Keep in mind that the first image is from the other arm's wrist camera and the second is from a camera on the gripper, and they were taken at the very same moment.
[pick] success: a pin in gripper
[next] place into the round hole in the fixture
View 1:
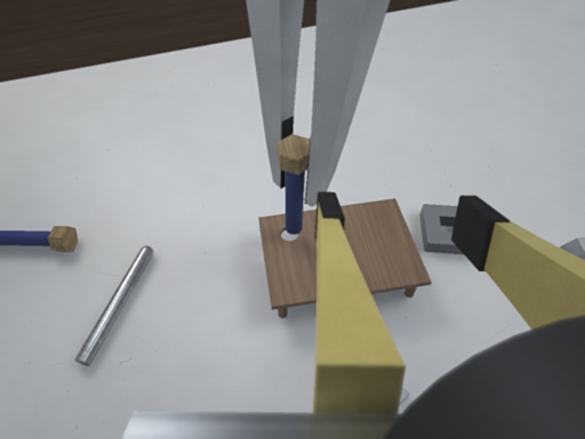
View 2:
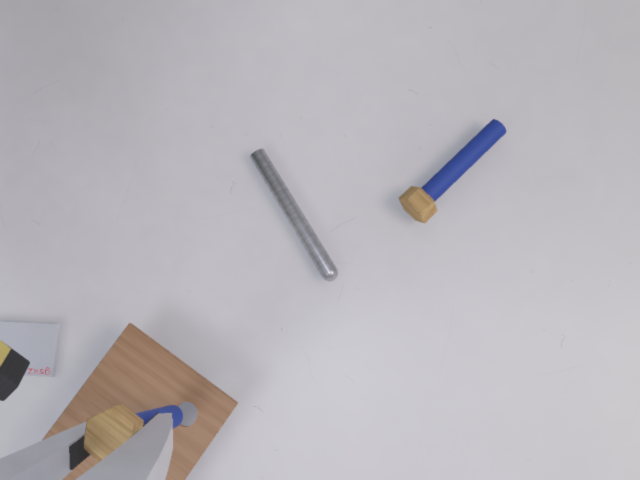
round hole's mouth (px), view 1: (289, 233)
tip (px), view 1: (293, 227)
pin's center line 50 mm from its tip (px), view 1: (295, 157)
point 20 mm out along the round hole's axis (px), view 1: (288, 209)
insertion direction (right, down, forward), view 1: [0.02, 0.62, 0.78]
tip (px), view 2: (171, 416)
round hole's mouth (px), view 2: (185, 414)
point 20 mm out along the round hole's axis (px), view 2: (170, 419)
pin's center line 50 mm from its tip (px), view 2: (116, 433)
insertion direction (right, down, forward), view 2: [0.04, 0.20, 0.98]
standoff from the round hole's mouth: 7.7 mm
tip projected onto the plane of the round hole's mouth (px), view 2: (177, 414)
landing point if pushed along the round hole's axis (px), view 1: (294, 236)
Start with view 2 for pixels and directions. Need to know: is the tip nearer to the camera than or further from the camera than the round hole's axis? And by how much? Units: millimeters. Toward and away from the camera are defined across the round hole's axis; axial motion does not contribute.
further, 3.1 mm
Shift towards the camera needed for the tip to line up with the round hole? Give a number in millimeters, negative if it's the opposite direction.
+3.1
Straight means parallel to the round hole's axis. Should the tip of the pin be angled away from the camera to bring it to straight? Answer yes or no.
yes
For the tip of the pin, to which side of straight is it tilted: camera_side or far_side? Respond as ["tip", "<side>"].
["tip", "camera_side"]
